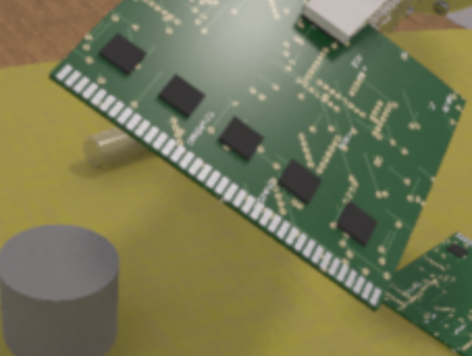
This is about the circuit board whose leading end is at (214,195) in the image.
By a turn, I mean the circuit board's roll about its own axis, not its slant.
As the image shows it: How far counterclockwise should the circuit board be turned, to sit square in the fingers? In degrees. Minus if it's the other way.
4
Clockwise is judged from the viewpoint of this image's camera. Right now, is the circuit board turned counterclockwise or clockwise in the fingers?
Clockwise
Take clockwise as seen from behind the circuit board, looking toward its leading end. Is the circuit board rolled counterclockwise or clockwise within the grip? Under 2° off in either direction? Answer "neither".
Counterclockwise
